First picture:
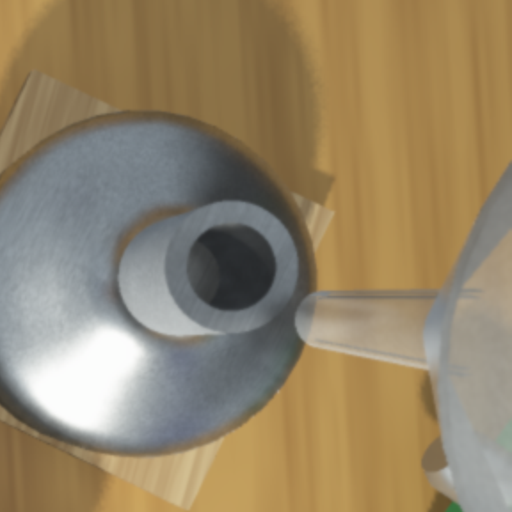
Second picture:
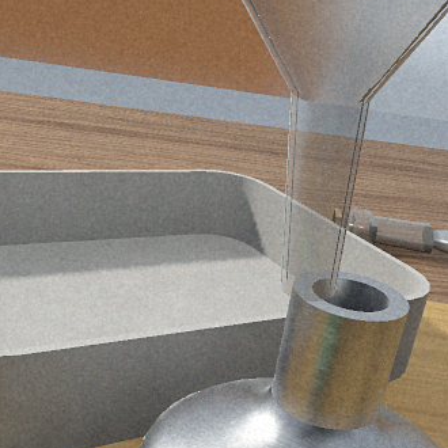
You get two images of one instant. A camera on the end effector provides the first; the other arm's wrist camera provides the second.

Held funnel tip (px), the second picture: x=307, y=288
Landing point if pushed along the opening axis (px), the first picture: x=307, y=320
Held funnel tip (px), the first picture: x=323, y=319
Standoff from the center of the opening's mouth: 4.2 mm
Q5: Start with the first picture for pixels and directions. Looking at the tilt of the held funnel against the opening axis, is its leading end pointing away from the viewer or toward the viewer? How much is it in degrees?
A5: Toward, 3°
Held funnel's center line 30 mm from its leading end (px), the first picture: x=478, y=333
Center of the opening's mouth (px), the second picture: x=351, y=294
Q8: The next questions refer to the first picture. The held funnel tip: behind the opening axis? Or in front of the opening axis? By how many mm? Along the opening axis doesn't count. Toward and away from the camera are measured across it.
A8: Behind, 10.3 mm
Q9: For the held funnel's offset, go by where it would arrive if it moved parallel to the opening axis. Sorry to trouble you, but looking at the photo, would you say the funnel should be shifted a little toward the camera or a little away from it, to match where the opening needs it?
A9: toward
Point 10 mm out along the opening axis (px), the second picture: x=365, y=237
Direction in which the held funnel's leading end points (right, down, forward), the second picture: [-0.08, 0.83, 0.55]
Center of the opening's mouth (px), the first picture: x=231, y=266
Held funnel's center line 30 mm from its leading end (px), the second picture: x=332, y=78
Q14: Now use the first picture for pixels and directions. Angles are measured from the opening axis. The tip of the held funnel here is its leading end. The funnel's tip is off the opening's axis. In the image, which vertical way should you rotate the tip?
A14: Down
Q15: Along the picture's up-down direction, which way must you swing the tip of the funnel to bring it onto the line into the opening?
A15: Downward
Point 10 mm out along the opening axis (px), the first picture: x=263, y=261
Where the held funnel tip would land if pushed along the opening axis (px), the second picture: x=302, y=313
